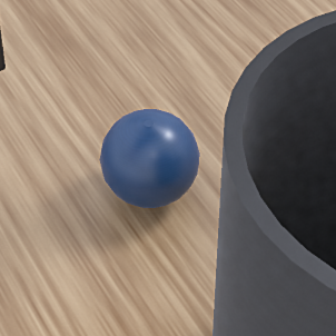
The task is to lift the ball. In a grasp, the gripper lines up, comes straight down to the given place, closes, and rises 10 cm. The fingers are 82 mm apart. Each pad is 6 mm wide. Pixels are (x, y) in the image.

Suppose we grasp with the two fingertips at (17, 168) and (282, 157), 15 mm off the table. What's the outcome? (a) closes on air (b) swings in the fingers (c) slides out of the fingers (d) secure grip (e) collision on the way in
d
